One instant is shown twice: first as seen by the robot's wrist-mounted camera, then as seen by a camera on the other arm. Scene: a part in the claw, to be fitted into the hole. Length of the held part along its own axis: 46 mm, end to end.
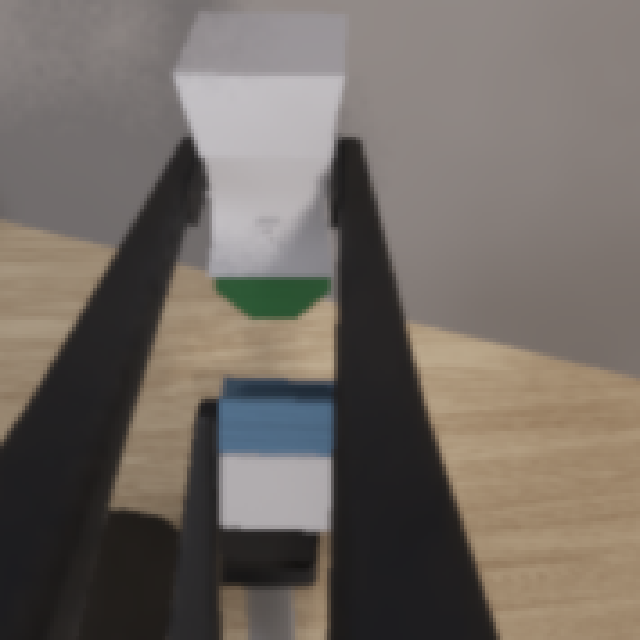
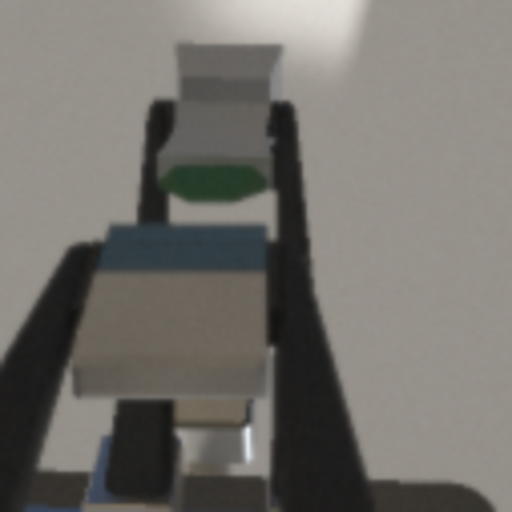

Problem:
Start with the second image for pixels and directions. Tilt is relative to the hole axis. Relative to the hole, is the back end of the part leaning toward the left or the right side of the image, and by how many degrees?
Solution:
Toward the right side, 2 degrees
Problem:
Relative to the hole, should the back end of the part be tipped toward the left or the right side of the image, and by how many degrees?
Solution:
Toward the left side, 2 degrees
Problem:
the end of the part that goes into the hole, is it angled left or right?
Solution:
left
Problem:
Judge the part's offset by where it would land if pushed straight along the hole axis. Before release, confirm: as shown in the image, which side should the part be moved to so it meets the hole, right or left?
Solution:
Left
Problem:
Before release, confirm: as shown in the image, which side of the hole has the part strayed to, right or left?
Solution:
Right
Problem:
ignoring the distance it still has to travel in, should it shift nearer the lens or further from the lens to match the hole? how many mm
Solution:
nearer the lens, 3.0 mm
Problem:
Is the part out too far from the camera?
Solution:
Yes
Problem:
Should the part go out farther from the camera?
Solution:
No
